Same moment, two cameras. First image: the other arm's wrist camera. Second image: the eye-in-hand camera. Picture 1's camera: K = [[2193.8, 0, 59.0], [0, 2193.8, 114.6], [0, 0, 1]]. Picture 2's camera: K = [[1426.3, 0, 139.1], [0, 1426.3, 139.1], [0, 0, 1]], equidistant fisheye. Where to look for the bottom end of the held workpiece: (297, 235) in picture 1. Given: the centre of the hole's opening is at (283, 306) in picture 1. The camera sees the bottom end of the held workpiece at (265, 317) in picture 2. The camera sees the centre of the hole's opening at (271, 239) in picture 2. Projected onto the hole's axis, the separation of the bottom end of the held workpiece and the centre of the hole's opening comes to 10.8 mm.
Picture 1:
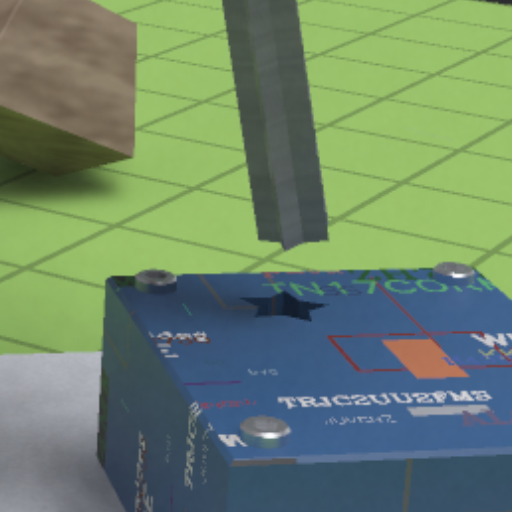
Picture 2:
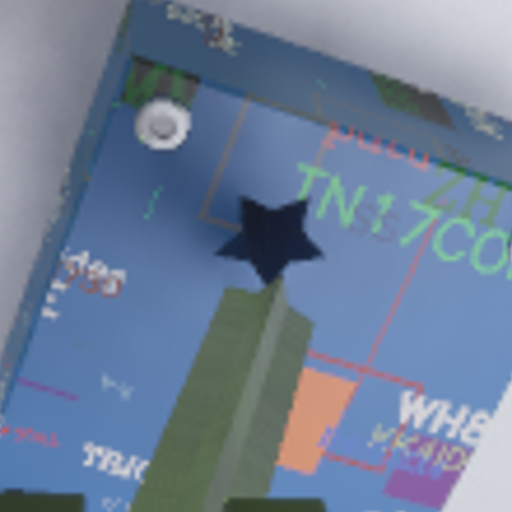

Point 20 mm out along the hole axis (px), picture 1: (294, 158)
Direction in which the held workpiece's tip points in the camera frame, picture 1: [0.17, 0.94, 0.31]
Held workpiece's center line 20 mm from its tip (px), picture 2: (232, 411)
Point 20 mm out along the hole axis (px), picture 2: (288, 330)
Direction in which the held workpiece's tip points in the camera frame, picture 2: [0.22, -0.29, 0.93]
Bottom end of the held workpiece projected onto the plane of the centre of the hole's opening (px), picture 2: (257, 269)
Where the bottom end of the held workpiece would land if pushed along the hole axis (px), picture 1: (291, 316)
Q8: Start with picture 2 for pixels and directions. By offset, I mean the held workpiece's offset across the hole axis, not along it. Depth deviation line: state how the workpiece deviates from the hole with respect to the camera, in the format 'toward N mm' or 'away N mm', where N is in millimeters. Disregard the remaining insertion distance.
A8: away 3.1 mm
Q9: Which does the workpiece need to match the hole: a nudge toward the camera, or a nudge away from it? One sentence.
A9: It needs a nudge toward the camera.
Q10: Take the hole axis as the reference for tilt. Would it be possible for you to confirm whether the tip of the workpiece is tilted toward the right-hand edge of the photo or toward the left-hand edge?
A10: It is tilted toward the right-hand edge.
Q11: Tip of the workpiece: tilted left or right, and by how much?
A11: Right by 11°
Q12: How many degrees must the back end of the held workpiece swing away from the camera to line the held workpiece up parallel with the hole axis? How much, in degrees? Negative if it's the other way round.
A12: 6
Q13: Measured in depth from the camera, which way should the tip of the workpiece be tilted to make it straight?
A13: Toward the camera
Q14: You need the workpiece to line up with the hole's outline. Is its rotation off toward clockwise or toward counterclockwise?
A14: It's off toward counterclockwise.
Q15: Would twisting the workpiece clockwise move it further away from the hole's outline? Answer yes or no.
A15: No
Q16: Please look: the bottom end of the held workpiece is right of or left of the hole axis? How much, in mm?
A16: Left, 1.9 mm
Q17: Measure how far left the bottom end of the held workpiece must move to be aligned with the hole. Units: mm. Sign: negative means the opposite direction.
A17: -1.9
